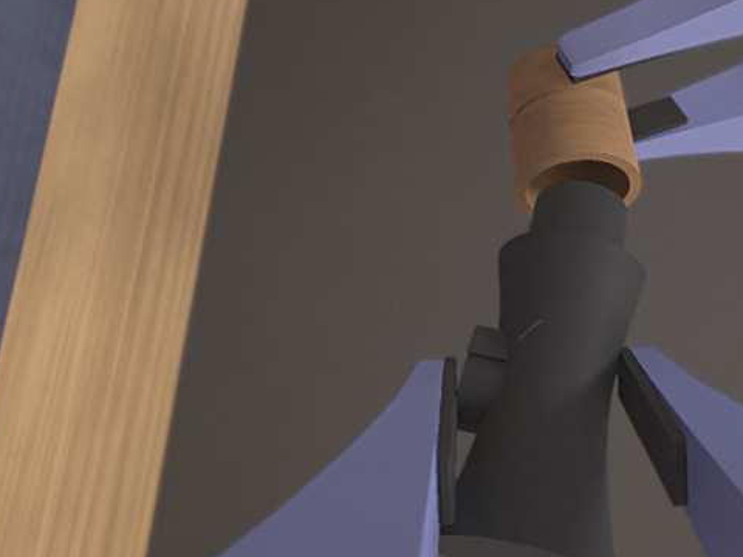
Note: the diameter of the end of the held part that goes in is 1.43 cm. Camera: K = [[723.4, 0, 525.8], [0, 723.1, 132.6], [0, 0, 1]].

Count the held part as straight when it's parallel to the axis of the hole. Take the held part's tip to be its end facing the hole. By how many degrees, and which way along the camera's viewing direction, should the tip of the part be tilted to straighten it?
3.3° toward the camera
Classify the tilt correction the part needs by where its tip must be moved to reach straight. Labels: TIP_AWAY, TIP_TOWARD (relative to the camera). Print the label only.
TIP_TOWARD
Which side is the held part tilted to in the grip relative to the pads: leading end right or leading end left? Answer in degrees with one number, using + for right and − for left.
15.4
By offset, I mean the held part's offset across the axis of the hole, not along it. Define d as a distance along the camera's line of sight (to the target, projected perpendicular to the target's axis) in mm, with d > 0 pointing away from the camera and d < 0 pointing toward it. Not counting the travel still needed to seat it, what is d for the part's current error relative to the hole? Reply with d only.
-2
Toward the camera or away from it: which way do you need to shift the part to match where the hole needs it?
Away
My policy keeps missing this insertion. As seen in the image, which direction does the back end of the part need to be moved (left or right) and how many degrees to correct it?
Right, 15.0 degrees
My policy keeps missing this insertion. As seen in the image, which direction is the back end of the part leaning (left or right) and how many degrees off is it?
Left, 15.0 degrees
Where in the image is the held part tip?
[582, 208]
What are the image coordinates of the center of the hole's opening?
[578, 191]
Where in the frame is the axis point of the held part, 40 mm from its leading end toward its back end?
[533, 493]
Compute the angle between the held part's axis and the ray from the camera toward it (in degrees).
55.6°
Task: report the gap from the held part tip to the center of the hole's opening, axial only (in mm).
4 mm
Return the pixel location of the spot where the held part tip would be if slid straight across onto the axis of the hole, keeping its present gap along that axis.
[581, 214]
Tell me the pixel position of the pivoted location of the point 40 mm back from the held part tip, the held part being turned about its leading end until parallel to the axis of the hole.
[626, 500]
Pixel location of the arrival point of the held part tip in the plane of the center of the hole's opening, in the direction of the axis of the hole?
[578, 184]
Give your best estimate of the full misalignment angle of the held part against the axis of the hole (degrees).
15.4°
